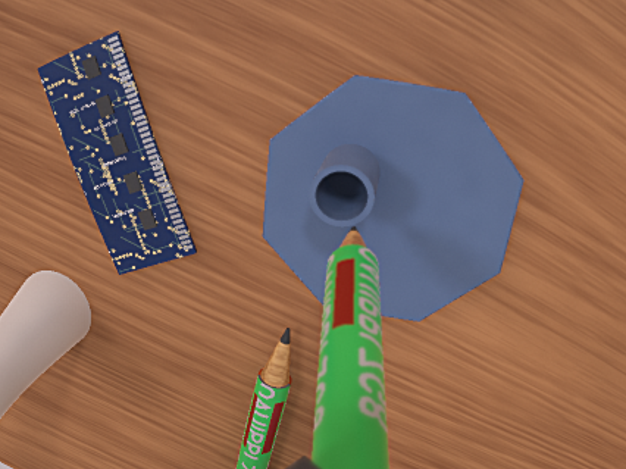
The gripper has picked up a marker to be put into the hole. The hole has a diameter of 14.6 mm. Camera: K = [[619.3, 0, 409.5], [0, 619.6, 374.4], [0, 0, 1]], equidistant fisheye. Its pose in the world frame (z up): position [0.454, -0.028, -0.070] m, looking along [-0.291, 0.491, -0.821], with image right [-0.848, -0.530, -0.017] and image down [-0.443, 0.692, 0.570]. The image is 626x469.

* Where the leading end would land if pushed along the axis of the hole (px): [354, 227]
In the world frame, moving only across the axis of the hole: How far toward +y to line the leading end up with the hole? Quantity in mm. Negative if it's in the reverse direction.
-6
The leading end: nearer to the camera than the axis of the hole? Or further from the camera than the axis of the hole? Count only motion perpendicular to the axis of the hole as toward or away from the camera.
Further
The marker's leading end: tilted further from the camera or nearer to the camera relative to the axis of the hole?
Nearer
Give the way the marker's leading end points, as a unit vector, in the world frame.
[0.12, -0.03, -0.99]
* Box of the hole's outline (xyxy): [315, 171, 367, 220]
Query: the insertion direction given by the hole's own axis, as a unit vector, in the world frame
[0.00, 0.00, -1.00]
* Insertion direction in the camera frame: [0.02, -0.57, 0.82]
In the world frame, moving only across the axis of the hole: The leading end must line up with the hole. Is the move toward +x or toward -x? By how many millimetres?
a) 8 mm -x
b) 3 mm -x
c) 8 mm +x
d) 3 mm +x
c
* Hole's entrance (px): [341, 196]
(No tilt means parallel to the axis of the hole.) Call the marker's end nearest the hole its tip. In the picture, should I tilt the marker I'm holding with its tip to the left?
No
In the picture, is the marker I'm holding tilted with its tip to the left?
Yes
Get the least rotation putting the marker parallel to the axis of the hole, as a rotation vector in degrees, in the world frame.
[2, 7, 0]
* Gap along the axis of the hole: 0 mm
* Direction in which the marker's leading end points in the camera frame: [-0.07, -0.64, 0.77]
